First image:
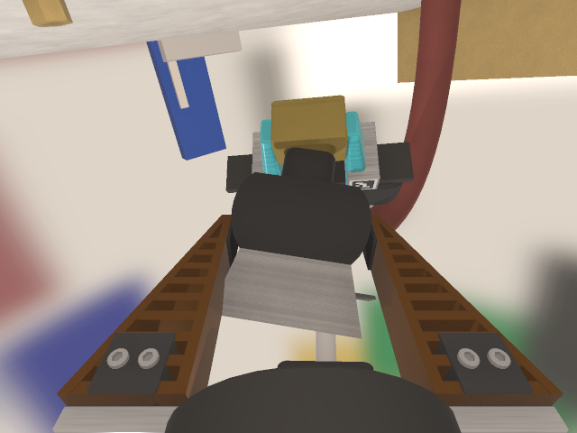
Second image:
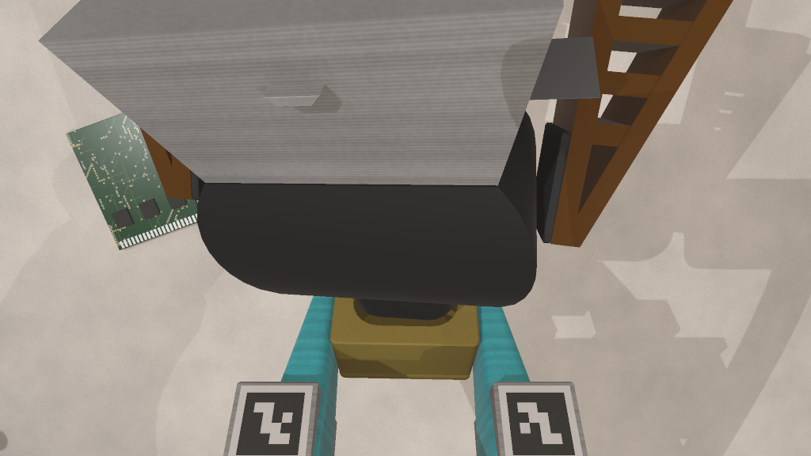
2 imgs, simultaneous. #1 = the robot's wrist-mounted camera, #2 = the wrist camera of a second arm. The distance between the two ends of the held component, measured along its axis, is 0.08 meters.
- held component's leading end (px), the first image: (310, 155)
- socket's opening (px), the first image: (310, 151)
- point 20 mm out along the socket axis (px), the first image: (310, 189)
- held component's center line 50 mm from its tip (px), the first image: (295, 255)
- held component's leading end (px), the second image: (406, 297)
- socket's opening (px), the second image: (405, 301)
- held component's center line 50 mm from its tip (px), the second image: (360, 147)
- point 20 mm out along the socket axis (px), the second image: (405, 256)
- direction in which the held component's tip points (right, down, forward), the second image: [0.15, 0.61, 0.78]
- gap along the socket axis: 2.0 mm
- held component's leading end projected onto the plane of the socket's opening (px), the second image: (406, 301)
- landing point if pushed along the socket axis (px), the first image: (310, 151)

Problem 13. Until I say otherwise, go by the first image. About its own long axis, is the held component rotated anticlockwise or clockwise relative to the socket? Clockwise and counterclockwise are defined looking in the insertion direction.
clockwise

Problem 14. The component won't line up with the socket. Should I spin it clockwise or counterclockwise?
Spin it 8° counterclockwise.

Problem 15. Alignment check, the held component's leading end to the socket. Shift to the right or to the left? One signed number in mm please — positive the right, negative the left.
-0.1

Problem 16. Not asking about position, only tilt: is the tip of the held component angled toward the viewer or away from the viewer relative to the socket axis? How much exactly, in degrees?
0°

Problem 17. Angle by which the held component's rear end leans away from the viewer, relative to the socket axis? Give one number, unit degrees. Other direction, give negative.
0

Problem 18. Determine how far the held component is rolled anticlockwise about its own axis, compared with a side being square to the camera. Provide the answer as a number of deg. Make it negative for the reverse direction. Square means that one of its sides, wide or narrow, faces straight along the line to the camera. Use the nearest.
1
